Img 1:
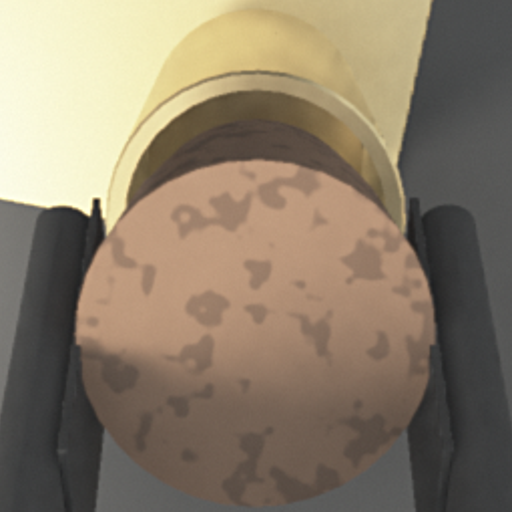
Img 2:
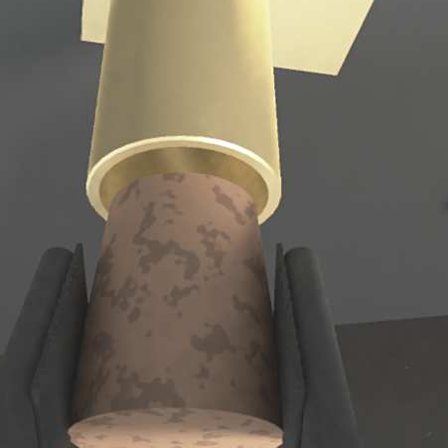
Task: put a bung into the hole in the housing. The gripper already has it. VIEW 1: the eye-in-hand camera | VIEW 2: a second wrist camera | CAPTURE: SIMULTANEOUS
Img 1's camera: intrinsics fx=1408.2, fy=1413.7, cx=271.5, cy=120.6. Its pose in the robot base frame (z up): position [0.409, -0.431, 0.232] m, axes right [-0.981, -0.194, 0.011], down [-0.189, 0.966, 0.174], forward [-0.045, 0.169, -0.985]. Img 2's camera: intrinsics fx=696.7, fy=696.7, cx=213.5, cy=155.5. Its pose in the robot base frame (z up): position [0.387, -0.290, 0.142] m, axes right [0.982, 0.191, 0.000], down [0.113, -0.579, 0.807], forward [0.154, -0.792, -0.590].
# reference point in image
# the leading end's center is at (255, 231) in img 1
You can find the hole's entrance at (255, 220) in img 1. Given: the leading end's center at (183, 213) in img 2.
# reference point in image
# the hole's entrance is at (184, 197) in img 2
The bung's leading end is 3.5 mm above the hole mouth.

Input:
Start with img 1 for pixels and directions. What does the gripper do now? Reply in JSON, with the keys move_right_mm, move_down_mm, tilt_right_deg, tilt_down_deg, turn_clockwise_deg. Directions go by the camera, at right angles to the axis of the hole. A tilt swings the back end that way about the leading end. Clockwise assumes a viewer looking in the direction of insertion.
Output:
{"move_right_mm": 0.0, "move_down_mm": -0.4, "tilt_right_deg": 0, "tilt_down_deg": 1, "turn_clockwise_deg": 0}
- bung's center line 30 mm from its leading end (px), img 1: (255, 311)
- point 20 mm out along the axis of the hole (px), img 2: (180, 302)
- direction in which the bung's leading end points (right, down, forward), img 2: [0.00, -0.81, 0.58]
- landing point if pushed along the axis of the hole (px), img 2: (184, 196)
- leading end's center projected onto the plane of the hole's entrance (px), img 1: (255, 223)
